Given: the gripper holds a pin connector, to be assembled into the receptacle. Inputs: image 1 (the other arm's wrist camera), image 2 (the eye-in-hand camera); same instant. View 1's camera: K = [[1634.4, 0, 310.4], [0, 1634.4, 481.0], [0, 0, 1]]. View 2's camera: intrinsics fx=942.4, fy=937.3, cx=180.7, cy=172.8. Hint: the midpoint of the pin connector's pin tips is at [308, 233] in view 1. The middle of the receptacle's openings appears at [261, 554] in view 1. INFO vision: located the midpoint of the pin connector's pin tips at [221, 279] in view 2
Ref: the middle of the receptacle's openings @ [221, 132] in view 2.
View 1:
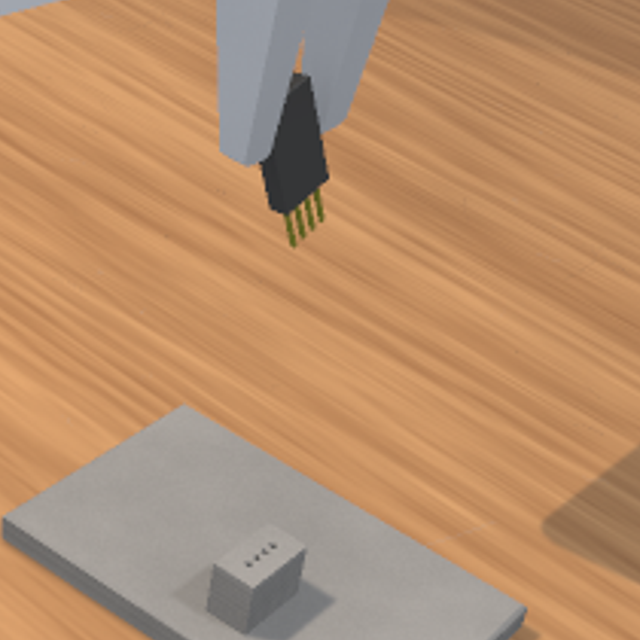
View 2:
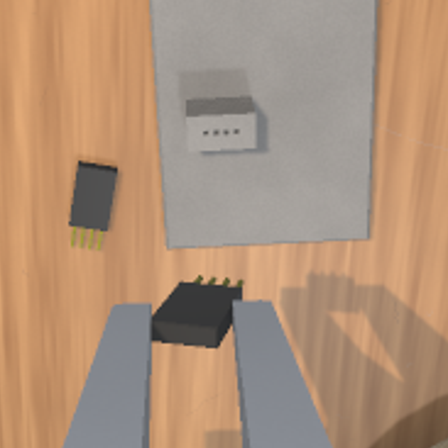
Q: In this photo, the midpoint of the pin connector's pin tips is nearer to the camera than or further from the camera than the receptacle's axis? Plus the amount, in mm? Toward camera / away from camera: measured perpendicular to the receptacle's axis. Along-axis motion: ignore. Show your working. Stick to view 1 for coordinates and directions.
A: View 1: leading end at [308, 233], receptacle at [261, 554]
View 2: leading end at [221, 279], receptacle at [221, 132]
Let g be the gap along the axis, d the offset away from view 1's camera, and s the offset to the right in view 1
s ≈ -2.3 mm
In view 1 it looks 52.9 mm out along the axis: 0.76 g + 0.66 d = 52.9
In view 2 it looks -3.1 mm across the axis (right is positive): 0.89 d + 0.45 s = -3.1
Solving: g = 71.6 mm, d = -2.3 mm
Answer: nearer, 2.3 mm
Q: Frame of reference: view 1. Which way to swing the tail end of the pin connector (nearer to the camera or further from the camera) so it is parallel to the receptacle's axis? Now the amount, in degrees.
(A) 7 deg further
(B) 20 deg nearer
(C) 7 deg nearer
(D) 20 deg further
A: A
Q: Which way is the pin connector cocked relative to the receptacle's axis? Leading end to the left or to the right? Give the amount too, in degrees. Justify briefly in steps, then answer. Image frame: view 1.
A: Leading end at [308, 233]
20 mm back along its center line: [286, 128]
If it were straight, that would be at [328, 122]
The difference has a component of 40.2 px to the left
At about 6.44 px/mm, that's 40.2 / 6.44 = 6.2 mm
Its tail end leans asin(6.2 / 20) = 18° that way, so its leading end points to the right
Answer: right, 18 deg
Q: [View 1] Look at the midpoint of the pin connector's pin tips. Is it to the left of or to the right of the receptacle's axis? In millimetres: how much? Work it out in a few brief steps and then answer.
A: Leading end at [308, 233], receptacle at [261, 554]
Gap along the axis ≈ 72.0 mm
Pushed straight in, it lands at [247, 560]
Its miss has a component of 12.0 px to the left
Scale that way ≈ 5.24 px/mm
Offset = 12.0 / 5.24 = 2.3 mm
Answer: left, 2.3 mm
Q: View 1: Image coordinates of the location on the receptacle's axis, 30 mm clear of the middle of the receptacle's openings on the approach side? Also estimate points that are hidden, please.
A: [284, 430]
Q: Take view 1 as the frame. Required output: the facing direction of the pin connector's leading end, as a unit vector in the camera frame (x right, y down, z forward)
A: [0.17, 0.71, 0.68]
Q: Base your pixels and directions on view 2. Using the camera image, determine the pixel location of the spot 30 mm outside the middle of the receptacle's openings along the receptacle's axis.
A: [227, 183]
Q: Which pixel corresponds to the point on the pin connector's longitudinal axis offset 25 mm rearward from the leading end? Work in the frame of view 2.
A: [185, 331]
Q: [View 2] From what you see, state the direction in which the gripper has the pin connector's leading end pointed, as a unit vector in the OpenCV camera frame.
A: [0.27, -0.22, 0.94]
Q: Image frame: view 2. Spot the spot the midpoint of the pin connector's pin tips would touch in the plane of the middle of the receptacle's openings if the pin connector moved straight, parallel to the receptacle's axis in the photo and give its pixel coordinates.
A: [208, 130]
